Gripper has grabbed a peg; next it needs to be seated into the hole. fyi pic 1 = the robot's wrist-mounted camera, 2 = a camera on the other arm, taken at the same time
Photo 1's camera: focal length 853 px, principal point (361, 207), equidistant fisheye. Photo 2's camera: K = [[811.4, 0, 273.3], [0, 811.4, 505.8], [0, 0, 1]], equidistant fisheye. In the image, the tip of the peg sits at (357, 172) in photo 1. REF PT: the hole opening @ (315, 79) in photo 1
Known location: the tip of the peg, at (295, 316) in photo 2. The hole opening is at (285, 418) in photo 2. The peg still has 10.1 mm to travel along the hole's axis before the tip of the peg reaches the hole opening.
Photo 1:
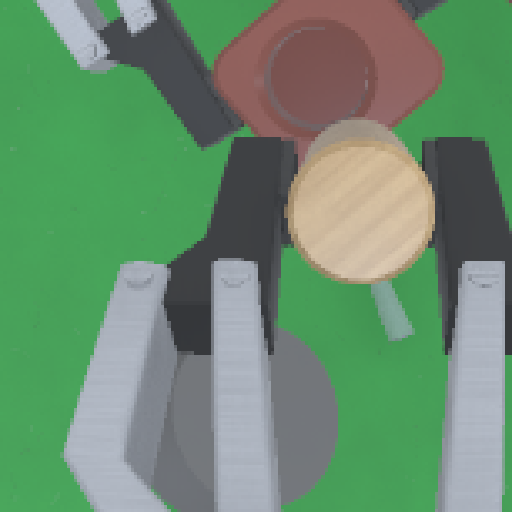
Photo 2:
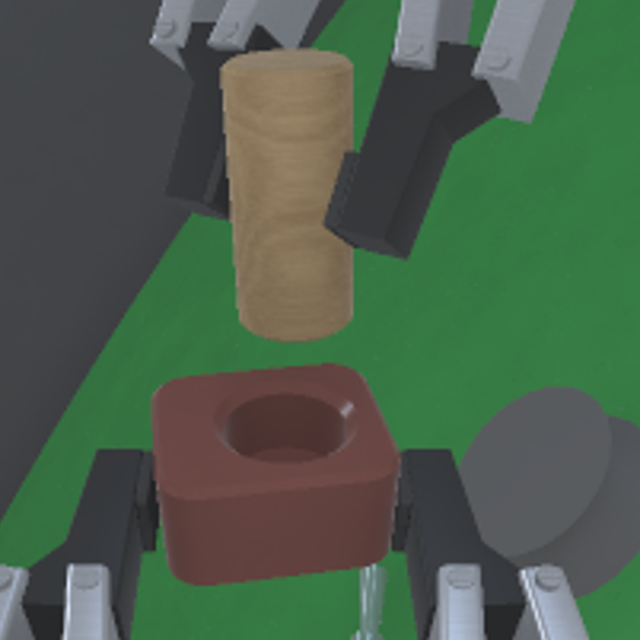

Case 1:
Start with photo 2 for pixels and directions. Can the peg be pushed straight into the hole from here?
Not yet. Shift the peg 2 mm left and 21 mm towards the camera. Then push it straight in.

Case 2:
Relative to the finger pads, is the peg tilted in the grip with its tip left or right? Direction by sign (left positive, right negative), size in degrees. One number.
-1

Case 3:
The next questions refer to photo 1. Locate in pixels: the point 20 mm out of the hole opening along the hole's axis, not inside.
(310, 83)

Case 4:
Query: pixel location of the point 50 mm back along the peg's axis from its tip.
(360, 211)

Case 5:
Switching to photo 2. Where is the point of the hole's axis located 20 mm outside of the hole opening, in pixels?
(285, 323)

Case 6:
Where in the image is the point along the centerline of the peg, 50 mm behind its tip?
(287, 69)

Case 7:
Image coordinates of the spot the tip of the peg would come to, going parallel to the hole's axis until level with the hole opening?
(295, 360)

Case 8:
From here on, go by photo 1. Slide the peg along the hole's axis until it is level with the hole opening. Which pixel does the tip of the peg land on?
(357, 165)

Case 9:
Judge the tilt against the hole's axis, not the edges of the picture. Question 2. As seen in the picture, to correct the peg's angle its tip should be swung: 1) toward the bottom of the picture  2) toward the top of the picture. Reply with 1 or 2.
2

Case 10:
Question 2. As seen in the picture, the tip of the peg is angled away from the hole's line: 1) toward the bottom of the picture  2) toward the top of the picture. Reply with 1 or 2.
1
